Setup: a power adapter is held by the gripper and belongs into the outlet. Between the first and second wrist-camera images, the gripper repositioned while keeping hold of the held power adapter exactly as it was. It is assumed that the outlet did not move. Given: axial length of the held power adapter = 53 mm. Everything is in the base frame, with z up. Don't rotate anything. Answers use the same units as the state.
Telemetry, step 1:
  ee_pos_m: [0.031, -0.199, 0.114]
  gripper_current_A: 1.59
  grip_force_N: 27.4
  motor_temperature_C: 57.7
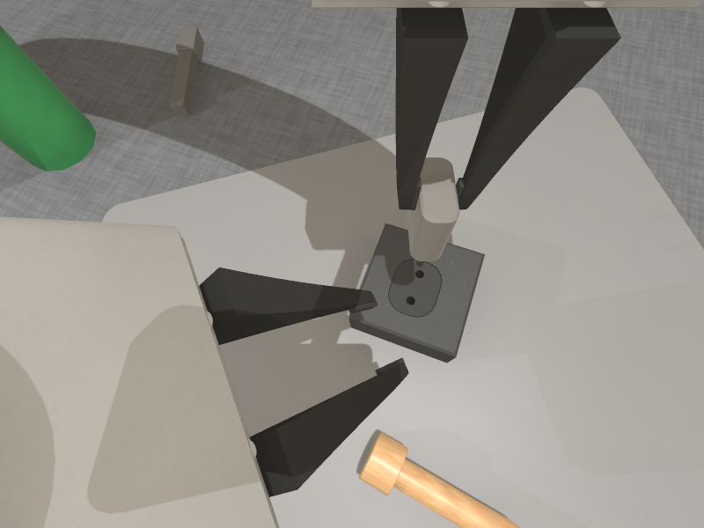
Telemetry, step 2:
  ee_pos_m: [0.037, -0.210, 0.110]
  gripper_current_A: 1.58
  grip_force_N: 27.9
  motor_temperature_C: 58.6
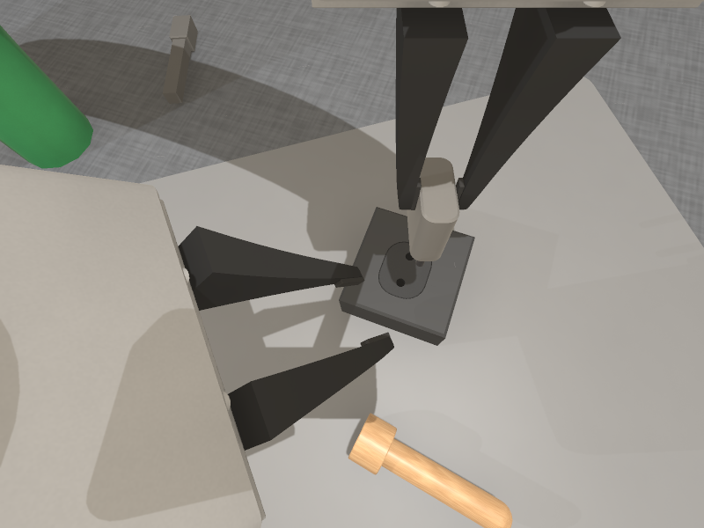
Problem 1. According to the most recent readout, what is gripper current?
1.58 A
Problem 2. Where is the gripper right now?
[0.037, -0.210, 0.110]
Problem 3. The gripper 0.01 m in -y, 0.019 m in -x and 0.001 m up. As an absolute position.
[0.018, -0.220, 0.111]
